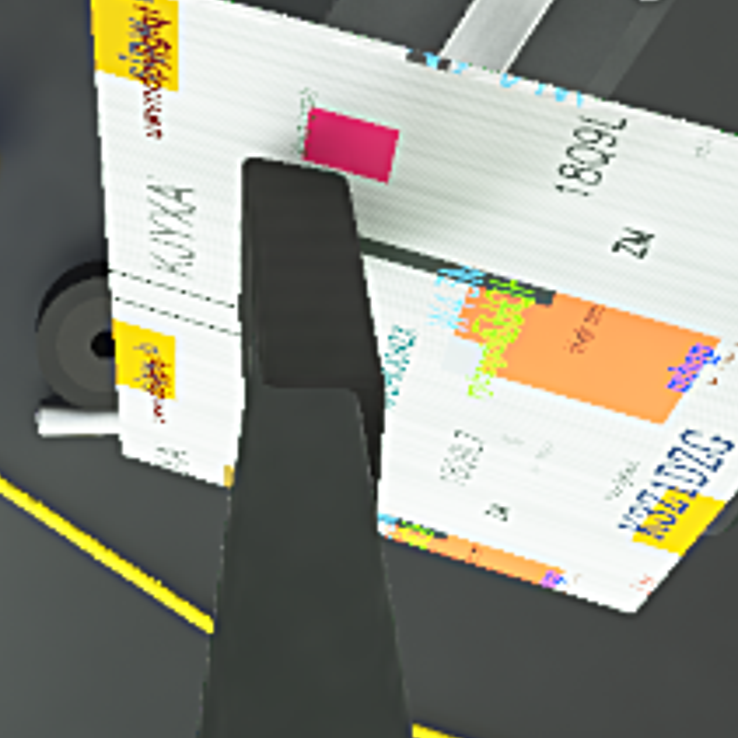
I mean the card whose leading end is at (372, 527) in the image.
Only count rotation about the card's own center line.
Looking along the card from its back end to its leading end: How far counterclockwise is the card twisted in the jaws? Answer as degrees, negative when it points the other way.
-18.0
